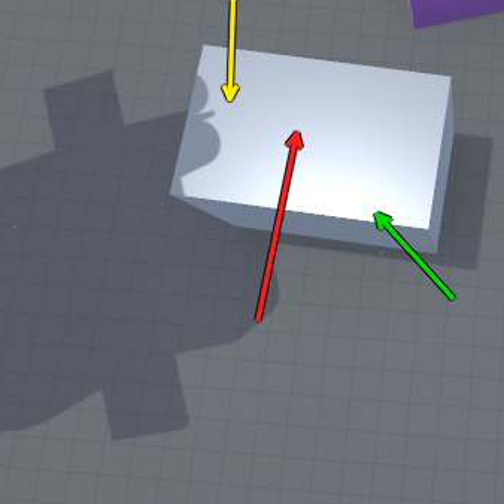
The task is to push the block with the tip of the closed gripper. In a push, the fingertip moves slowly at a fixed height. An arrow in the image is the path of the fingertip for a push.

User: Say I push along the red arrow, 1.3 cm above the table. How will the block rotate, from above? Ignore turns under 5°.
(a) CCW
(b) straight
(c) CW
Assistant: c
